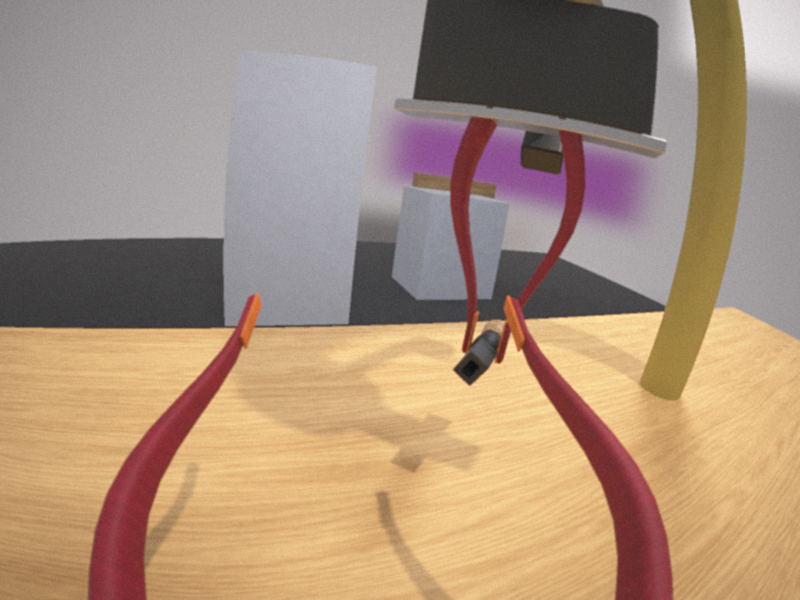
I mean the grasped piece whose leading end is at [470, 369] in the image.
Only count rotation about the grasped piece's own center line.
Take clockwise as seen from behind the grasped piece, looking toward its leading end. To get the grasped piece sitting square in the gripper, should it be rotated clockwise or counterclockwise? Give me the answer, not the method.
Clockwise
